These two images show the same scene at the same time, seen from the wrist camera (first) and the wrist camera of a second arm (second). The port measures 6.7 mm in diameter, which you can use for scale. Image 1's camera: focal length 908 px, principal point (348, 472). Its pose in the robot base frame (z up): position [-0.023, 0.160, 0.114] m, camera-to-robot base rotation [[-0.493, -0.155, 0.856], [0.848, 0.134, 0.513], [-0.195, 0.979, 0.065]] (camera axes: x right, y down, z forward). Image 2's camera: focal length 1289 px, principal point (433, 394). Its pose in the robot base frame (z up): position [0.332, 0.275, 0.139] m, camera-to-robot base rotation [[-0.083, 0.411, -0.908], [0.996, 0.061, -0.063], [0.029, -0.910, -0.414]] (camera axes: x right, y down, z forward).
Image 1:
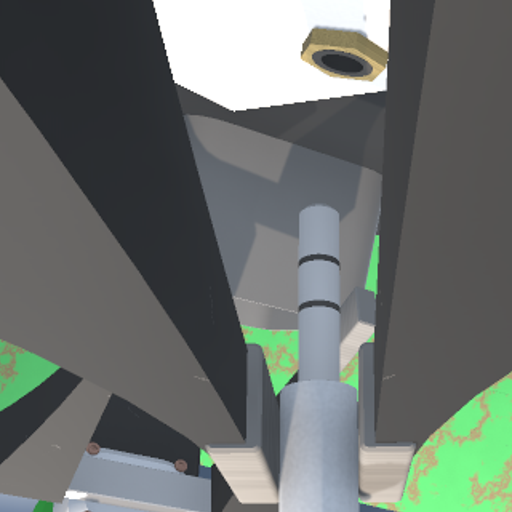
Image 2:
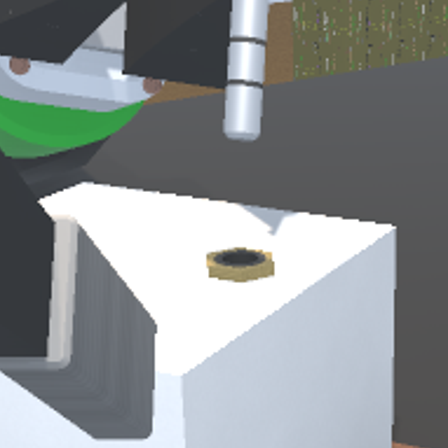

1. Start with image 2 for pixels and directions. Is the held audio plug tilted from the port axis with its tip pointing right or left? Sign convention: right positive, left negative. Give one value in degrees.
-5.8
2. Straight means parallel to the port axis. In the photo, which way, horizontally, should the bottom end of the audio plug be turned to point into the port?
Right
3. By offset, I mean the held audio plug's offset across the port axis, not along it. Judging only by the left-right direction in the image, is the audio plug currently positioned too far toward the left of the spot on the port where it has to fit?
No
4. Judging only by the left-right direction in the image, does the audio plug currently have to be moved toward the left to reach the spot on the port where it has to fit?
Yes
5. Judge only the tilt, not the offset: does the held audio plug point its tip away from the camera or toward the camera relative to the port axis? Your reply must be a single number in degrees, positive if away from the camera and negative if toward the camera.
-19.5
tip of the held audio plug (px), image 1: (319, 210)
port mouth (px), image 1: (342, 63)
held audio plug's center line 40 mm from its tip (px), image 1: (319, 457)
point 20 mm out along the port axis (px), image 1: (317, 192)
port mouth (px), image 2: (240, 258)
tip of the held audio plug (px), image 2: (241, 139)
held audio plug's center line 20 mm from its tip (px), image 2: (248, 25)
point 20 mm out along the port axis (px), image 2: (236, 152)
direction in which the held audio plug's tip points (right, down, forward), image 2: [-0.08, 0.99, 0.08]
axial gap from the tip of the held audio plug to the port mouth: 23 mm
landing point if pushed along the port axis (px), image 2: (245, 259)
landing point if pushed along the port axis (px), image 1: (346, 66)
